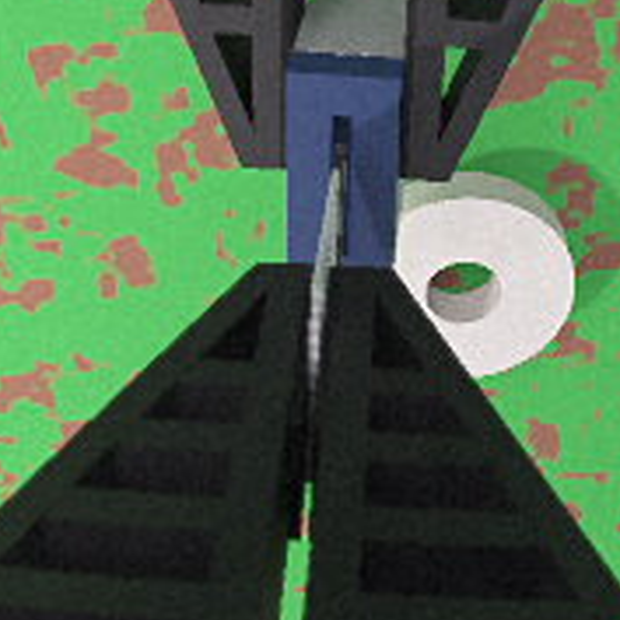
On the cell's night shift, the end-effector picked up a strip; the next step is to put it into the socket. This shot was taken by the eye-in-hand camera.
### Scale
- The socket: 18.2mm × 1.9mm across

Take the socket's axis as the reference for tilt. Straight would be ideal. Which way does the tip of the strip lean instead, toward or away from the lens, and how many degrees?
Away from the lens, 15.7°

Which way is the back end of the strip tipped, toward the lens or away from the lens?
Toward the lens

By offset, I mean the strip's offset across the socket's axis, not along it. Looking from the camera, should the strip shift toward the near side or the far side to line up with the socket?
Near side

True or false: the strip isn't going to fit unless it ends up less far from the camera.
True
